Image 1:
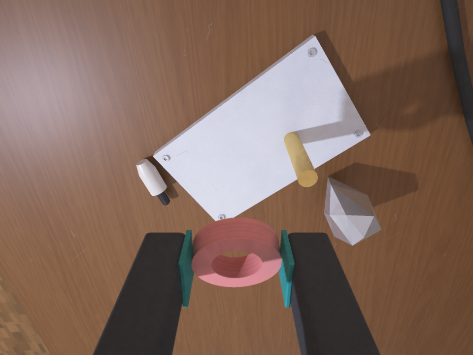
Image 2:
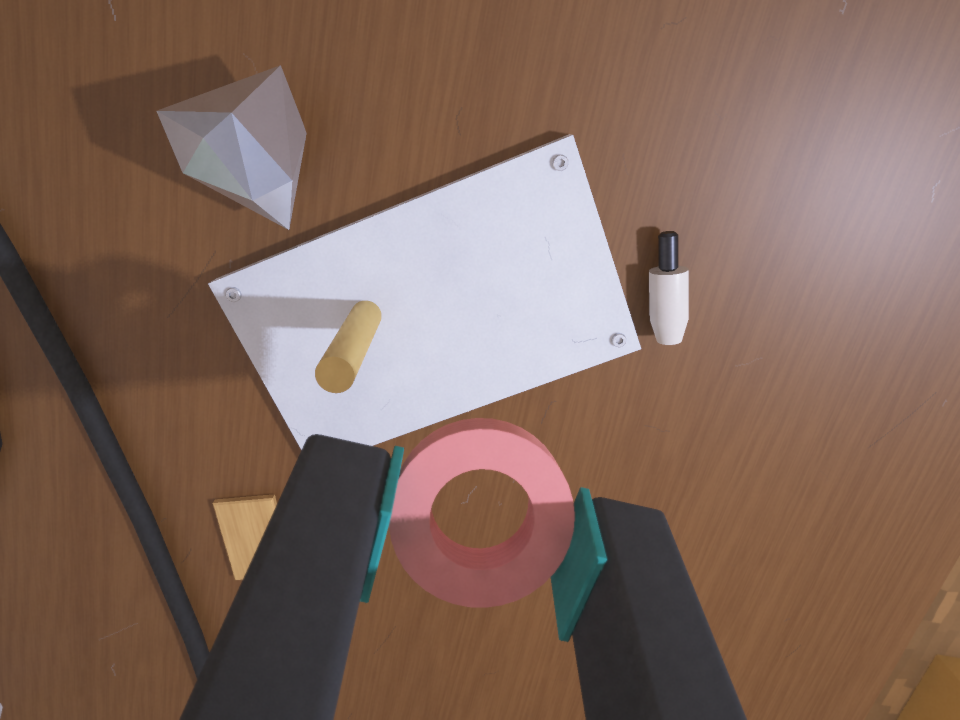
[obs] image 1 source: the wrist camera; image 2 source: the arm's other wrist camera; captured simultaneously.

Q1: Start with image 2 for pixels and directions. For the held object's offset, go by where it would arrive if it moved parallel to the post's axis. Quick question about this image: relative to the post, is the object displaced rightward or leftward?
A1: It's displaced rightward.
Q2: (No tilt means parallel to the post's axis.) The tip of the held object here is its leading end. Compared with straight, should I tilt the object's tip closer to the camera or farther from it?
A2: Closer to the camera.
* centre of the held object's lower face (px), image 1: [235, 244]
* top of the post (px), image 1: [307, 178]
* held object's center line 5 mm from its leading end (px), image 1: [236, 256]
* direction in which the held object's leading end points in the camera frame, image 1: [-0.04, -0.69, 0.72]
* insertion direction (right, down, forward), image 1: [-0.01, -0.50, 0.87]
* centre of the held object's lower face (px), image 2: [479, 501]
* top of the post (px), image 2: [334, 375]
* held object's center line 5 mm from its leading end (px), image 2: [481, 512]
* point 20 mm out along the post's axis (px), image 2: [314, 413]
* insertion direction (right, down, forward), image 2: [-0.01, -0.36, 0.93]
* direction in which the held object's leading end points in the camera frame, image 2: [-0.04, -0.13, 0.99]
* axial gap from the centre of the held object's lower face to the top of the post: 41.1 mm
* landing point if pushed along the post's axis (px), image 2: [478, 400]
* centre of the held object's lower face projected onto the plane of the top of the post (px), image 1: [235, 183]
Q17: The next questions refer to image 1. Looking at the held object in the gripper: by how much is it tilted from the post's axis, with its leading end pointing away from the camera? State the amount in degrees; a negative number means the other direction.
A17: -13.9
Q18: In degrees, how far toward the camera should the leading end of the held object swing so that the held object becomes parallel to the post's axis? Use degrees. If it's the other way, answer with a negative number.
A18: -13.9
